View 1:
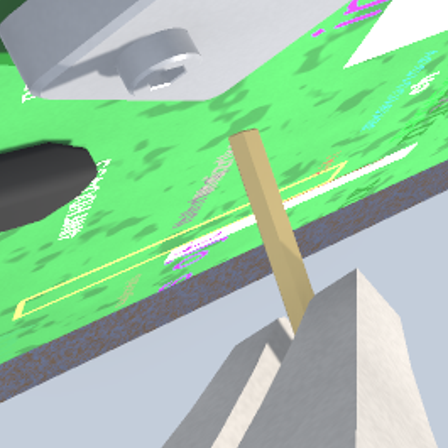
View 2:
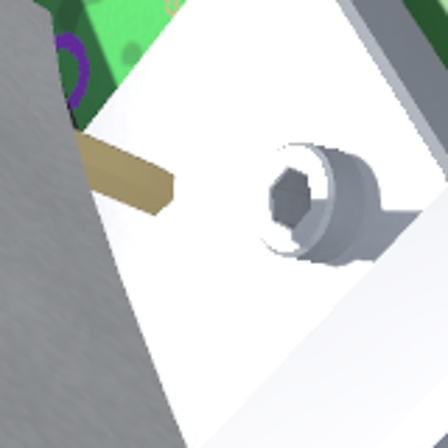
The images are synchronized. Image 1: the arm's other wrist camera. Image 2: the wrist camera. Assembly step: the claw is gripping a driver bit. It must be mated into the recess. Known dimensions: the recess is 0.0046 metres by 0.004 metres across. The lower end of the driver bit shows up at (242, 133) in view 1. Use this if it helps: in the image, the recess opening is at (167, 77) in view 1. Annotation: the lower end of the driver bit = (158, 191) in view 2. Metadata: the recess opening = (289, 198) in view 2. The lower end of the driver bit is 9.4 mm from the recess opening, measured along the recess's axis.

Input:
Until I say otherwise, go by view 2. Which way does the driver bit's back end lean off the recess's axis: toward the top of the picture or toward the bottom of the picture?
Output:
Up

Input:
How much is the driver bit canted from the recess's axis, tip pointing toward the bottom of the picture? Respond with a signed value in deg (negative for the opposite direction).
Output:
8.1

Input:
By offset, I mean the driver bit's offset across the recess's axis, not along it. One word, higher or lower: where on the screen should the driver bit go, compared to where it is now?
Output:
higher

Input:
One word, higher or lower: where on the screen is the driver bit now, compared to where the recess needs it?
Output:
lower

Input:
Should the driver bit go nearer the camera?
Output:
Yes

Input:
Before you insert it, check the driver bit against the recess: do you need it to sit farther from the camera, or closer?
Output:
Closer

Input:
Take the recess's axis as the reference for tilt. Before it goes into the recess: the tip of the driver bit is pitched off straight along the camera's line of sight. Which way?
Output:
Away from the lens

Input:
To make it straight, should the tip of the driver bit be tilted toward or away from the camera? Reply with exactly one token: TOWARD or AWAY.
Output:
TOWARD
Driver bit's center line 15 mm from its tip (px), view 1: (286, 263)
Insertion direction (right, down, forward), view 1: [-0.51, -0.85, 0.14]
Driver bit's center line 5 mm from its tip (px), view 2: (114, 172)
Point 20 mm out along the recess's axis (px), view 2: (81, 155)
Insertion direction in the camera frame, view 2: [0.72, 0.29, 0.63]
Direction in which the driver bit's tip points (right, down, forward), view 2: [0.59, 0.43, 0.69]
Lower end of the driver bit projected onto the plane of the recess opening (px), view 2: (251, 210)
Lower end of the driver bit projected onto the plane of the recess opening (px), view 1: (202, 60)
